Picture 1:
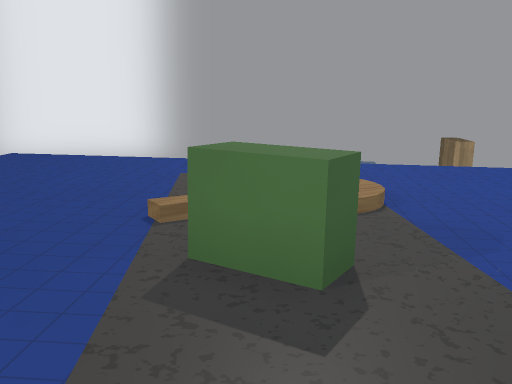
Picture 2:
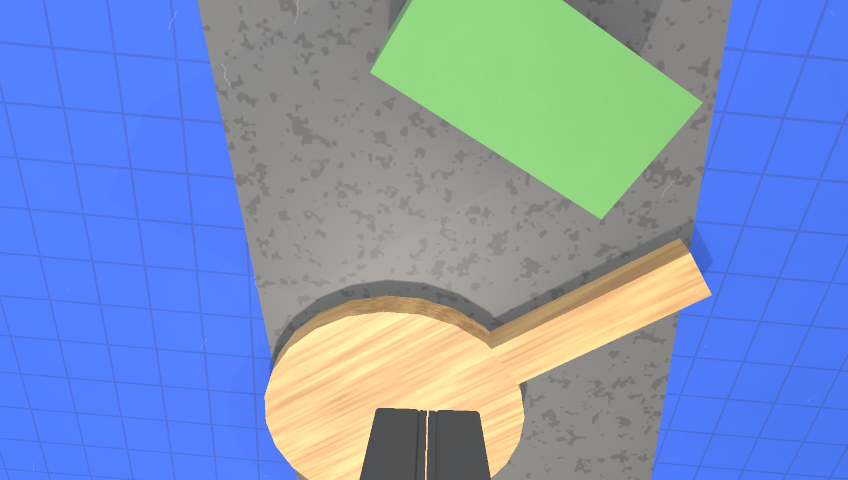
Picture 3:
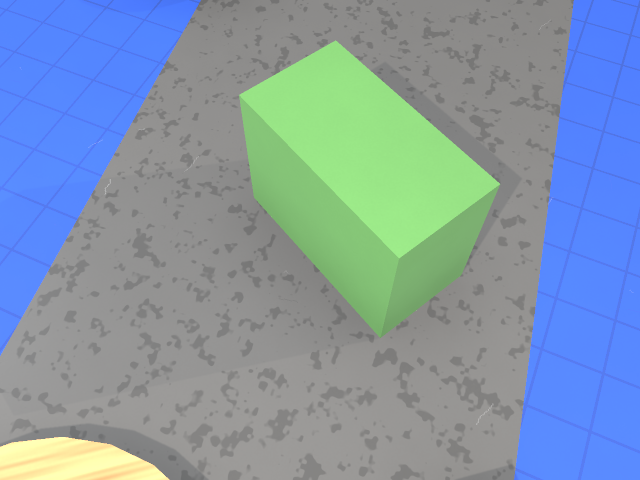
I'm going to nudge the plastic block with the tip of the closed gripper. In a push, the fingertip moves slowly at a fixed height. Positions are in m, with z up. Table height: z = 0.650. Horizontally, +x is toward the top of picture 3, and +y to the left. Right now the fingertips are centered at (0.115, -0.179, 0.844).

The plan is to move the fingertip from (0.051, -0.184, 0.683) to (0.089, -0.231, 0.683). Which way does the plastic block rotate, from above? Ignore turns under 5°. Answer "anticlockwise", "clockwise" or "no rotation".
anticlockwise
